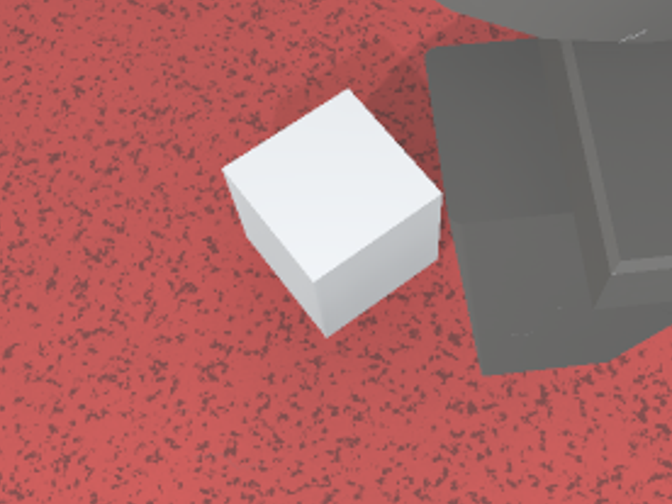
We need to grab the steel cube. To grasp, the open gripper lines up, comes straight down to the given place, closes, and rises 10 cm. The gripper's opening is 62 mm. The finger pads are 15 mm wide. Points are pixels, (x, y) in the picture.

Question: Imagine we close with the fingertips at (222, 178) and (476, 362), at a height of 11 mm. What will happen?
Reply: It's held firmly, and lifts cleanly.
